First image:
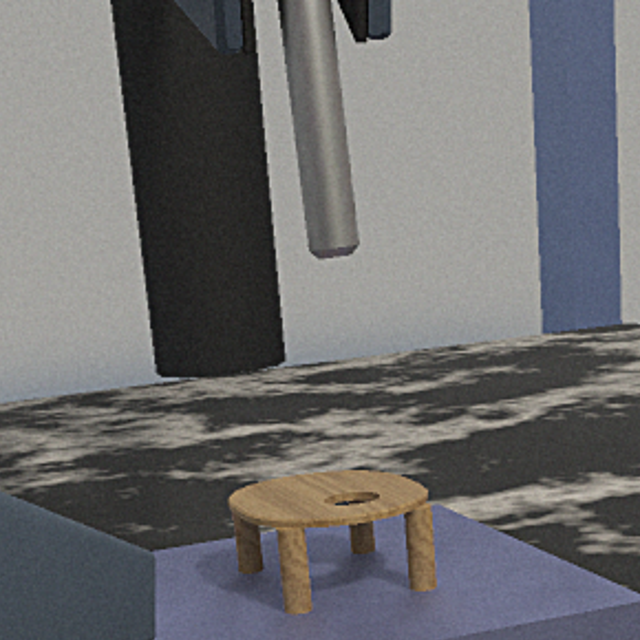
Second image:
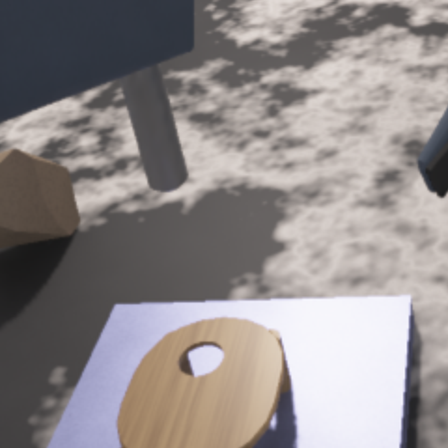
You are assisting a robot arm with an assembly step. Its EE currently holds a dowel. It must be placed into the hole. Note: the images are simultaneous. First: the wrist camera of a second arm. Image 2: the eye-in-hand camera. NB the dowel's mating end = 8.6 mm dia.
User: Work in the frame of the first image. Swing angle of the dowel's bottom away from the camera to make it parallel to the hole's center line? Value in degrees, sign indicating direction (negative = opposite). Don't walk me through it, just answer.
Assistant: 1
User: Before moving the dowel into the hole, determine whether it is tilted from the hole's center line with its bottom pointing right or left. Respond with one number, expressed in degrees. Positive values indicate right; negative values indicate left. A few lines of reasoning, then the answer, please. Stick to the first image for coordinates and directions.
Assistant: Bottom at [335, 257]
30 mm back along its center line: [312, 68]
If it were straight, that would be at [319, 67]
The difference has a component of 7.2 px left
At about 6.16 px/mm, that's 7.2 / 6.16 = 1.2 mm
Its tail end leans asin(1.2 / 30) = 2° that way, so its bottom points right
Answer: 2
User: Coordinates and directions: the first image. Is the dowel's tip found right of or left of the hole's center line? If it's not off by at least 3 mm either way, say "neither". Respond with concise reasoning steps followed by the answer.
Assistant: Bottom at [335, 257], hole at [351, 498]
Gap along the axis ≈ 43.0 mm
Pushed straight in, it lands at [356, 505]
Its miss has a component of 3.7 px right
Scale that way ≈ 5.56 px/mm
Offset = 3.7 / 5.56 = 0.7 mm
Answer: neither
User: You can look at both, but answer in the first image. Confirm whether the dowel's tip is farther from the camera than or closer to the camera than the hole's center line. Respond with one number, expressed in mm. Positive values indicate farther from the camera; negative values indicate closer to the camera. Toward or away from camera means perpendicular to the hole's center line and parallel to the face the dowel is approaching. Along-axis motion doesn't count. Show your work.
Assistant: The first image: bottom at [335, 257], hole at [351, 498]
The second image: bottom at [169, 184], hole at [200, 358]
Let g be the gap along the axis, d the offset away from the first image's camera, and s the offset to the right in the first image
s ≈ 0.7 mm
In the first image it looks 40.7 mm out along the axis: 0.98 g + 0.21 d = 40.7
In the second image it looks 3.9 mm across the axis (right is positive): -0.71 d - 0.7 s = 3.9
Solving: g = 42.9 mm, d = -6.2 mm
Answer: -6.2
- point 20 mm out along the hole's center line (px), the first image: [342, 388]
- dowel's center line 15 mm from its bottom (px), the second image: [154, 125]
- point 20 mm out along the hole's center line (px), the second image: [180, 288]
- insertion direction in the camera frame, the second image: [0.17, 0.90, 0.40]
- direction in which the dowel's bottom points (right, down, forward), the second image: [0.15, 0.89, 0.44]
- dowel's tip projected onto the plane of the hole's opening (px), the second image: [213, 338]
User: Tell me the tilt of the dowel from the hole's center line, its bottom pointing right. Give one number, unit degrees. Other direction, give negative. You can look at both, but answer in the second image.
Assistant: -1
